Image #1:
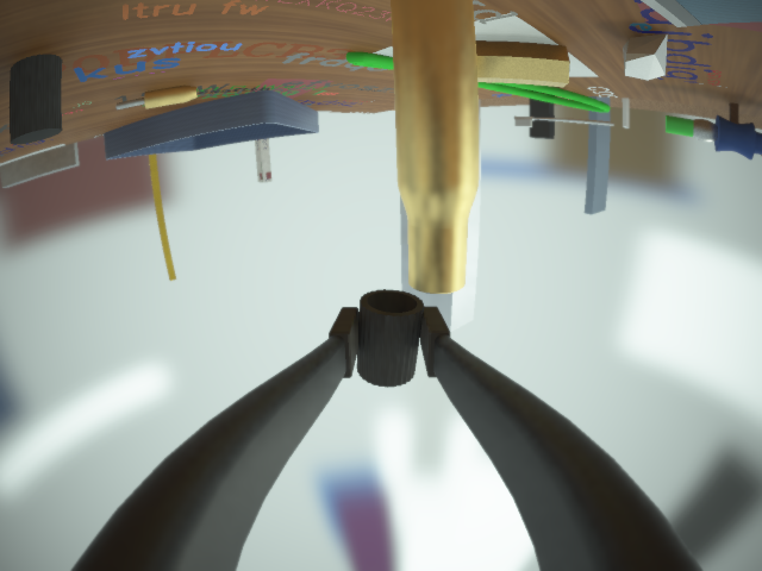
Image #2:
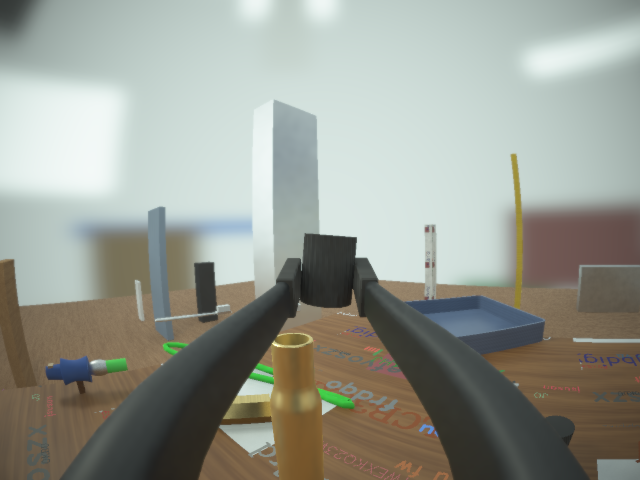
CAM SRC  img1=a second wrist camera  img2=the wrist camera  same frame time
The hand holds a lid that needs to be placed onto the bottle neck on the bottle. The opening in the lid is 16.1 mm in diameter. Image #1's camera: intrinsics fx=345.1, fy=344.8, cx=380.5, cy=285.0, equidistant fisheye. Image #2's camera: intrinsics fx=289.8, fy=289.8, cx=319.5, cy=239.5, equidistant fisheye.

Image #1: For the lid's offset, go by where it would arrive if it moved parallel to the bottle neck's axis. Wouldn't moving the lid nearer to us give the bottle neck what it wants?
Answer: Yes

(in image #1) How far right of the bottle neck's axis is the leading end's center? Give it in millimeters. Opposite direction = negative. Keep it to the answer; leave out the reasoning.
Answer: -13

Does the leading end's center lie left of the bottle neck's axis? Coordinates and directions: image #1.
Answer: Yes

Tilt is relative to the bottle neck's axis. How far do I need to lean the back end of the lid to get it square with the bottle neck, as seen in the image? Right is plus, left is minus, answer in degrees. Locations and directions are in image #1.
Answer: 6°
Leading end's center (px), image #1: (392, 301)
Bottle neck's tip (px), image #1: (436, 283)
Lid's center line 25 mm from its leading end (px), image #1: (386, 366)
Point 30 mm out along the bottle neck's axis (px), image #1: (433, 372)
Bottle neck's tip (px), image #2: (291, 339)
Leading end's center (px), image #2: (325, 301)
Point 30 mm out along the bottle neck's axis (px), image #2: (288, 257)
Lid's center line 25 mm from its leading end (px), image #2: (330, 238)
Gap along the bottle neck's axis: 11 mm
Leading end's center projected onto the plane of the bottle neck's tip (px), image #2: (326, 328)
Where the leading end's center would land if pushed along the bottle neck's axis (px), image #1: (391, 268)

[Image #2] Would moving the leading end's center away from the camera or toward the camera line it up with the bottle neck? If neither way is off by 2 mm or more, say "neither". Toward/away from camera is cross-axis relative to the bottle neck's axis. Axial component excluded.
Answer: Toward

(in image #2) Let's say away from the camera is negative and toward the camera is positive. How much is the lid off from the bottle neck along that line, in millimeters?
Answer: -12 mm
